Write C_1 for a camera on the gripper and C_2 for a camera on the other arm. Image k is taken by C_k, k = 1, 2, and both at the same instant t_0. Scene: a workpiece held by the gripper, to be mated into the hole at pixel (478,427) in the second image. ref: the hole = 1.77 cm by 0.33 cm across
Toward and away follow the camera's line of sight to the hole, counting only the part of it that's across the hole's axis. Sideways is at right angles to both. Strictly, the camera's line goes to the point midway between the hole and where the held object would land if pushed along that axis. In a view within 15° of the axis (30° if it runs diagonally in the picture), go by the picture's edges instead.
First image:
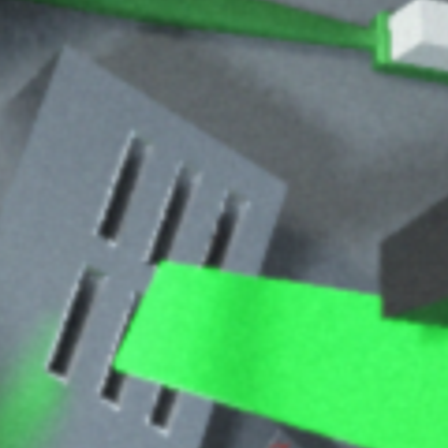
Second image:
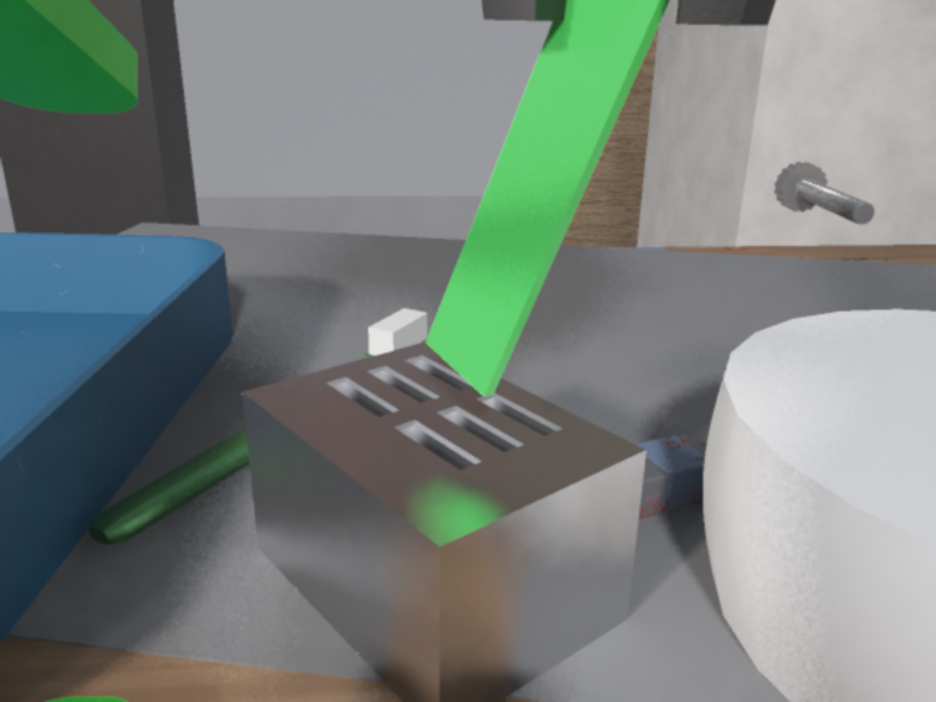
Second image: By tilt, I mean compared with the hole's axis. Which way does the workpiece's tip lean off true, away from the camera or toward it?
Away
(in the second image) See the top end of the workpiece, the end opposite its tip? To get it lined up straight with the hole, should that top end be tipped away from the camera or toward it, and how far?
Away from the camera, 4 degrees.
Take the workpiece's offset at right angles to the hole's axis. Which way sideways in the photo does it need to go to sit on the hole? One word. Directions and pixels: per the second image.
right
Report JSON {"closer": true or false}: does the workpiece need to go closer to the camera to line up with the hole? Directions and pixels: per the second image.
{"closer": false}
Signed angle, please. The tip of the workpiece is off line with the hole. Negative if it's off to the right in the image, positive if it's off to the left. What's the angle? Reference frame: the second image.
20°
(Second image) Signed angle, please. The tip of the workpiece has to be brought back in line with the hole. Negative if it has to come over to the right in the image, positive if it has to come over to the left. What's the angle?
-20°
